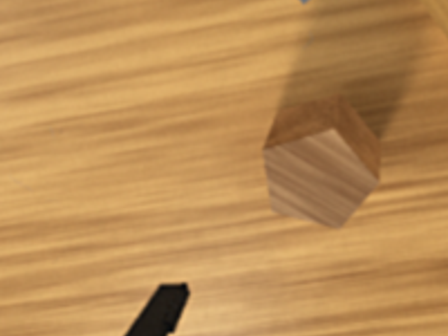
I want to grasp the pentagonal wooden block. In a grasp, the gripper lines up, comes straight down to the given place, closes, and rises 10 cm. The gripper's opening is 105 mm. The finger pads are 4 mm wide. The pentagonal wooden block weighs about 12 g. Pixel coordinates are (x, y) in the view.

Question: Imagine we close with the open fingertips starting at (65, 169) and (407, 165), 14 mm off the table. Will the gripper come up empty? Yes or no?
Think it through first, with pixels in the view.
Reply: Way in: clear.
The fingers overlap it by 11 mm from their tips.
Width at the pads: 32 mm
Once gripped, the pads press on it head-on.
Weight: about 12 g
Center of mass: (321, 160), 3 mm horizontally from the middle of where it's gripped
The pads can hold that.
Answer: No
